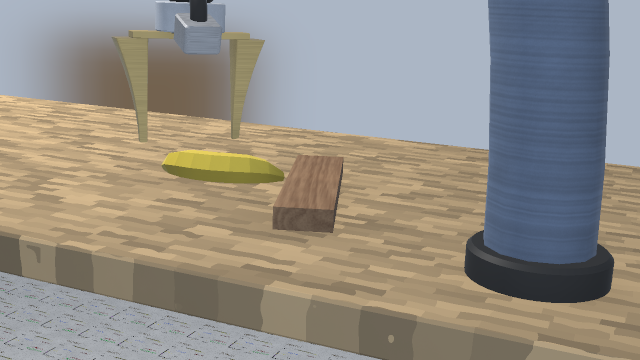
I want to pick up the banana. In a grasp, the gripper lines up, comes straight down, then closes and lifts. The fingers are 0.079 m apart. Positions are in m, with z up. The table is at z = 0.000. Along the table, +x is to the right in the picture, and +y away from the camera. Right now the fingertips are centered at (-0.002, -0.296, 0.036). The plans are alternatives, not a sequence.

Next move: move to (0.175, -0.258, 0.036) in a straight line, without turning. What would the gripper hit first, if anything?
Nothing

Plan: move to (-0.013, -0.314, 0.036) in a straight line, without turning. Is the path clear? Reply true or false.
true

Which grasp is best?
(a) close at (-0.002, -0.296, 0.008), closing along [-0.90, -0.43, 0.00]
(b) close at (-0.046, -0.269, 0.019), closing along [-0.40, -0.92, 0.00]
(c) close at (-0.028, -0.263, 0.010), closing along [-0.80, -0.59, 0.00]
(a)

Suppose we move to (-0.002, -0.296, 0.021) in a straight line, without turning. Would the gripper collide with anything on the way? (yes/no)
no

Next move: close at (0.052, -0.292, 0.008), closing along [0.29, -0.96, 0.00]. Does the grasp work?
Yes.
